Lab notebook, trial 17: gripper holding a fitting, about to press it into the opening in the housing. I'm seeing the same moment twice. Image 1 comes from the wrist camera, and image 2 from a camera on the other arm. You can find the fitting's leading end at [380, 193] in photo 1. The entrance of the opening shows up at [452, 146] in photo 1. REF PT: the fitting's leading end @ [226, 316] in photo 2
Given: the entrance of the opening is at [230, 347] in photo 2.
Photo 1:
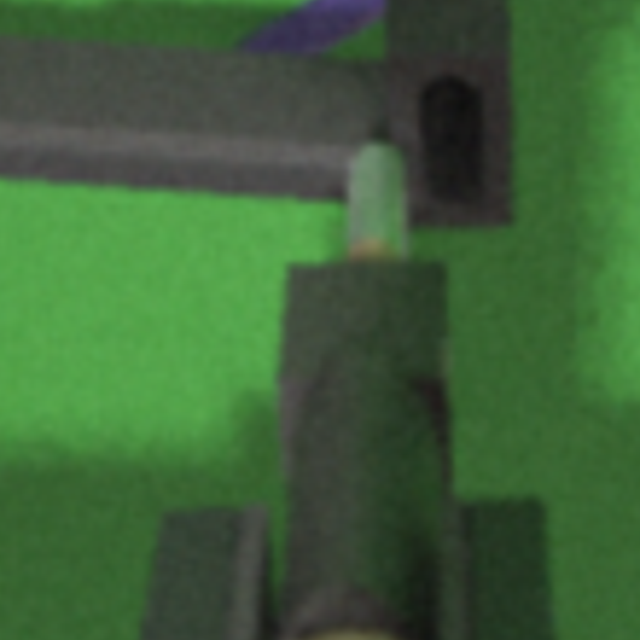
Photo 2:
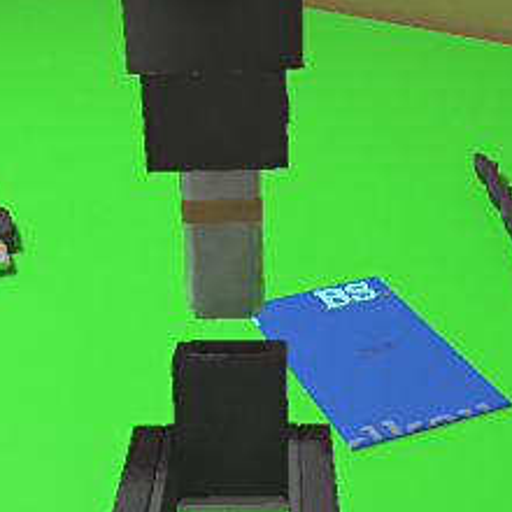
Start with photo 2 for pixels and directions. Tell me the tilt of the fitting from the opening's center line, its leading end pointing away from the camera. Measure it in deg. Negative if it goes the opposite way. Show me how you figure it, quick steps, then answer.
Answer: If it were straight, the fitting would be seen about 76° from end-on
It's seen about 75° from end-on
Its back end leans 76 - 75 = 1° toward the camera, so its leading end points away from the camera
Answer: 1
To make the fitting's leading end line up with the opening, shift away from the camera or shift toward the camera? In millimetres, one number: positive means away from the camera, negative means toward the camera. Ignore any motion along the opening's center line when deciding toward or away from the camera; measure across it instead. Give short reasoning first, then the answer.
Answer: Photo 2: leading end at [226, 316], opening at [230, 347]
Photo 1: leading end at [380, 193], opening at [452, 146]
Let g be the gap along the axis, d the offset away from photo 2's camera, and s the offset to the right in photo 2
s ≈ -0.5 mm
In photo 2 it looks 4.2 mm out along the axis: 0.96 g + 0.27 d = 4.2
In photo 1 it looks -5.1 mm across the axis (right is positive): 1.0 d + 0.06 s = -5.1
Solving: g = 5.8 mm, d = -5.1 mm
Answer: 5.1
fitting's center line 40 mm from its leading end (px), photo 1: [363, 590]
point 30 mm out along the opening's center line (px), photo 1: [460, 419]
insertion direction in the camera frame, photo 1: [-0.04, -0.63, 0.77]
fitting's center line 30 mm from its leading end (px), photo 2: [215, 79]
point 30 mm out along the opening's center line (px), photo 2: [225, 125]
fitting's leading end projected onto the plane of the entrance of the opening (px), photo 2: [227, 358]
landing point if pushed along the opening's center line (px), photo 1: [381, 146]
